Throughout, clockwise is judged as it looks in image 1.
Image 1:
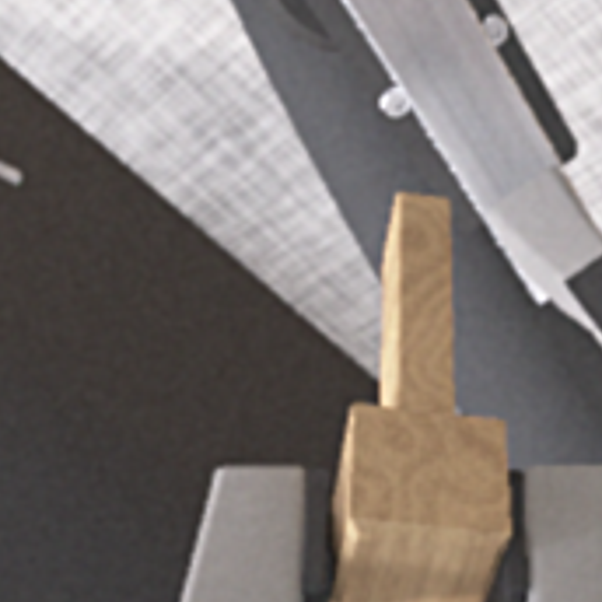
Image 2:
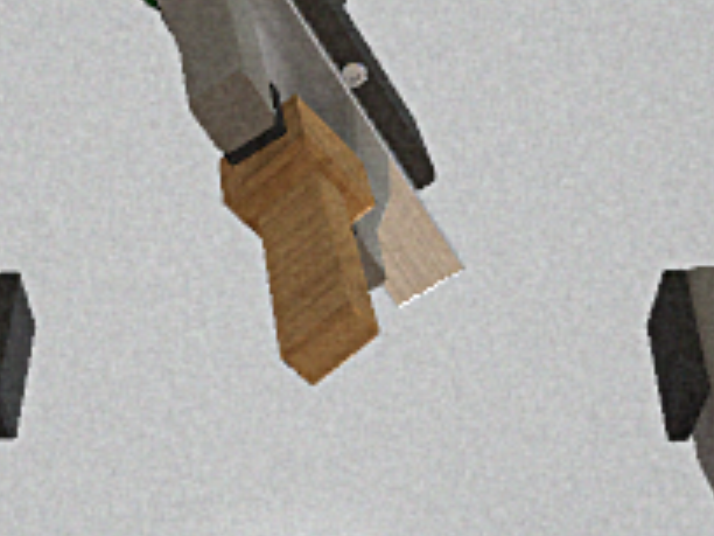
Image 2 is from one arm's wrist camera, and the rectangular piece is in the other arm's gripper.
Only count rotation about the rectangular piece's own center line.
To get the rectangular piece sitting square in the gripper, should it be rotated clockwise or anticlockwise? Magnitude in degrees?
Anticlockwise, 10°

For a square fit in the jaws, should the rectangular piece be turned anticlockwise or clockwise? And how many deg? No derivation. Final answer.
Anticlockwise, 10°
